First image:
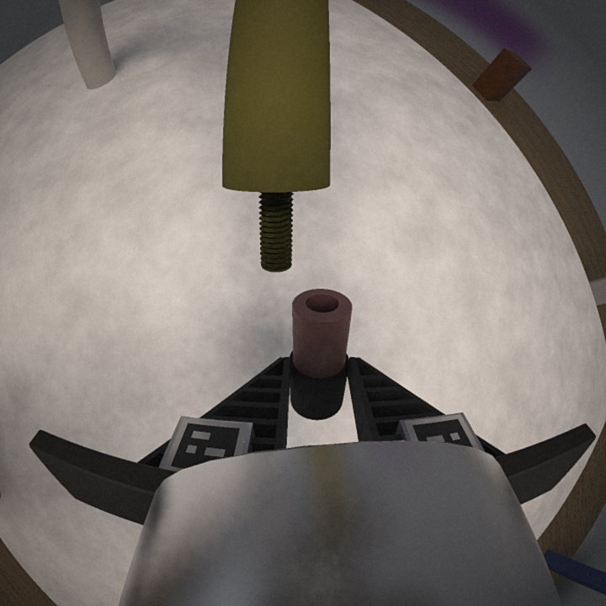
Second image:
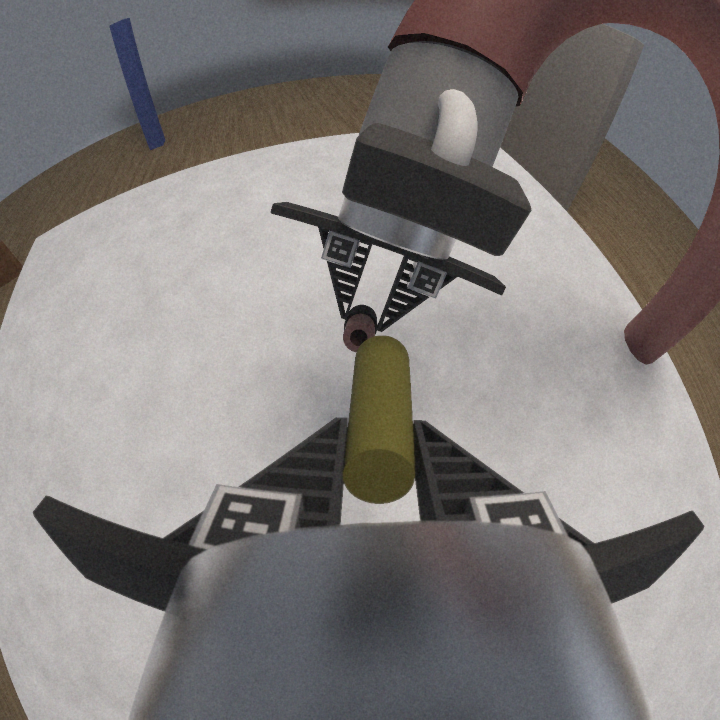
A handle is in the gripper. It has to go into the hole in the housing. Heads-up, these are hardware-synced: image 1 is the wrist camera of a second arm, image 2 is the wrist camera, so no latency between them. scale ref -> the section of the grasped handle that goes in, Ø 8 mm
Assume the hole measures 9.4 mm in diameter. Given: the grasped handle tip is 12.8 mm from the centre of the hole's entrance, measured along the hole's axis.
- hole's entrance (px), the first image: (322, 303)
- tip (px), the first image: (276, 265)
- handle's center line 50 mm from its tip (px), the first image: (279, 56)
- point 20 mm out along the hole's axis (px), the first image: (325, 235)
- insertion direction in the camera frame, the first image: [-0.01, 0.84, 0.54]
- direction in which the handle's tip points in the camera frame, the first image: [-0.03, 0.83, 0.55]
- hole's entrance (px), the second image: (358, 337)
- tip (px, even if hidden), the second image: (382, 347)
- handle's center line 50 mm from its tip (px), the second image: (381, 388)
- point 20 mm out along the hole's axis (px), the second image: (356, 349)
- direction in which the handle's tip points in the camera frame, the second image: [0.07, -0.32, 0.94]
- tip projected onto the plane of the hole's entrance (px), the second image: (381, 340)
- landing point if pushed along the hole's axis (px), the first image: (278, 308)

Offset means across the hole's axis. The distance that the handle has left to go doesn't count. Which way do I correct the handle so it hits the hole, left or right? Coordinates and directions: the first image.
right

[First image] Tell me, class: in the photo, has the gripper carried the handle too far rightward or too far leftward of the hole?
It has carried it too far leftward.

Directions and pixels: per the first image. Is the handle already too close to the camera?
Yes

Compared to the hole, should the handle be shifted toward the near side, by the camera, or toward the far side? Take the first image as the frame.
Toward the far side, 2.6 mm.

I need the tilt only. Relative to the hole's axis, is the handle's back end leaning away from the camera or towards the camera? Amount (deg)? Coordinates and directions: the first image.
towards, 1°

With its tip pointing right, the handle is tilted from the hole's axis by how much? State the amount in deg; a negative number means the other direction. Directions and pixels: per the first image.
-2

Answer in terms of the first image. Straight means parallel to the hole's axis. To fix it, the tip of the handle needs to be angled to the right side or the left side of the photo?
It needs to be angled to the right side.
